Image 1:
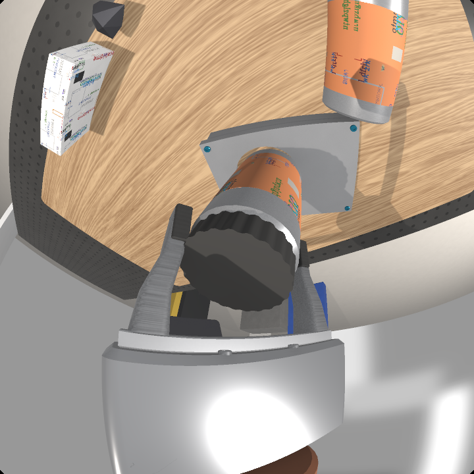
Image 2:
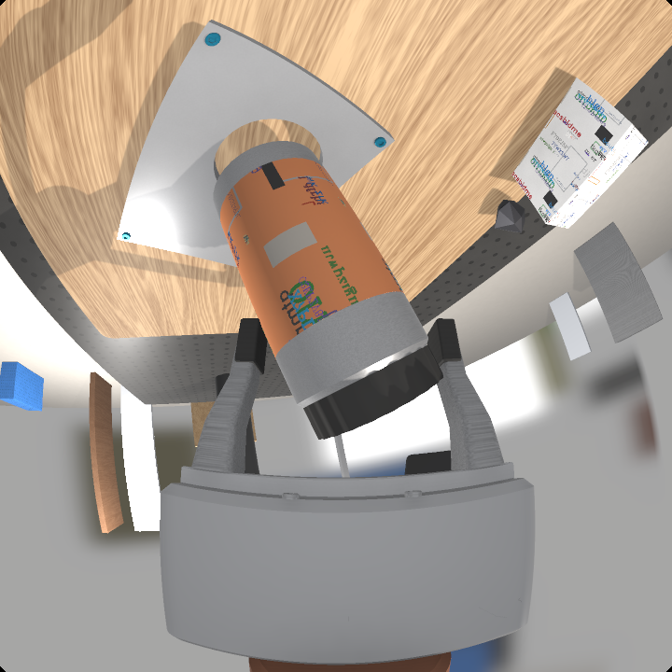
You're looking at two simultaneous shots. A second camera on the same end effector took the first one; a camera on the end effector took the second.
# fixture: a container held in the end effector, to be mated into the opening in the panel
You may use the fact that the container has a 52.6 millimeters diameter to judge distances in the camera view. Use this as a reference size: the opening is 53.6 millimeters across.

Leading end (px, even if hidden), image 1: [270, 178]
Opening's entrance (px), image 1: [266, 172]
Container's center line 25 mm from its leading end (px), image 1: [265, 190]
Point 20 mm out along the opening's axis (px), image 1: [266, 187]
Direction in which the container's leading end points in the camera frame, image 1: [0.27, -0.60, 0.75]
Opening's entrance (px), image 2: [268, 166]
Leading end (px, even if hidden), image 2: [266, 183]
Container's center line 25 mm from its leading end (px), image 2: [285, 220]
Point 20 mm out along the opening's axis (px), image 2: [270, 191]
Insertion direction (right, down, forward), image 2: [-0.19, -0.92, 0.35]
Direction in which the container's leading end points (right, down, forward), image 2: [-0.44, -0.88, 0.18]
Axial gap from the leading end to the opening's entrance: 10.1 mm
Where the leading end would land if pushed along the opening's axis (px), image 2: [265, 171]
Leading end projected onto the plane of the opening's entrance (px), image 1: [270, 171]
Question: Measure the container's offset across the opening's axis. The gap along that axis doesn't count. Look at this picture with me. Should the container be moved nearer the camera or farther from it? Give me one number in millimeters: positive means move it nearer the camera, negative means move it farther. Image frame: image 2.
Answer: +3.3 mm
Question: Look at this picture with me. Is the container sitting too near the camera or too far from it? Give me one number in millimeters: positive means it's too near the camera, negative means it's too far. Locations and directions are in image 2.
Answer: -3.3 mm
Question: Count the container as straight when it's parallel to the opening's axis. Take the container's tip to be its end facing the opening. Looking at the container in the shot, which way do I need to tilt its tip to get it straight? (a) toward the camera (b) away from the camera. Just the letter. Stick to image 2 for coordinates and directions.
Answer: b
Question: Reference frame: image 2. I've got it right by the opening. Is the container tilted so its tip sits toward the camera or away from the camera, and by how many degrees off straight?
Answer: Tip toward the camera, 6°
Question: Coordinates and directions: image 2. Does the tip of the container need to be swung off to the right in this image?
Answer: Yes.
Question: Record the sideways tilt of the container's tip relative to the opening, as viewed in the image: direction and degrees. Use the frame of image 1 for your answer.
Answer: Right, 8°
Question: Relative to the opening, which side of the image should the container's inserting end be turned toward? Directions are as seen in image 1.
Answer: Left
